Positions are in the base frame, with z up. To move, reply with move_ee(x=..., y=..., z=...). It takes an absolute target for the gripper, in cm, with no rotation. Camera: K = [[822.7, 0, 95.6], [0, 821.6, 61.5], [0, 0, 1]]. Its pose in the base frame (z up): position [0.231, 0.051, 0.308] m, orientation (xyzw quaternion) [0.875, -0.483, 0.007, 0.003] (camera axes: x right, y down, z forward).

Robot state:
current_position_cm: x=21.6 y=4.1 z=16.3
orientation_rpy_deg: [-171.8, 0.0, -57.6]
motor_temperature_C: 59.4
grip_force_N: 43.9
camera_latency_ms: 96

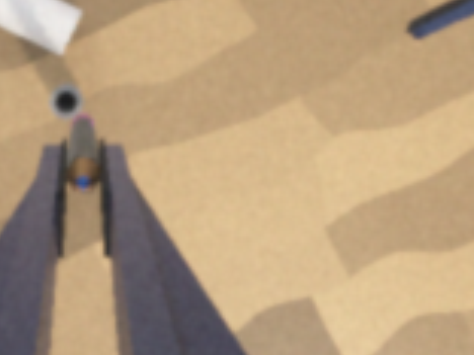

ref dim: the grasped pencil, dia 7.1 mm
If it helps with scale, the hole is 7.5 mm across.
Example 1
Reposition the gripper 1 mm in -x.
move_ee(x=21.5, y=4.1, z=16.3)

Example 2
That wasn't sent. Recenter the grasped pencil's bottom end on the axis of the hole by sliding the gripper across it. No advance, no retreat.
move_ee(x=21.9, y=4.9, z=16.3)
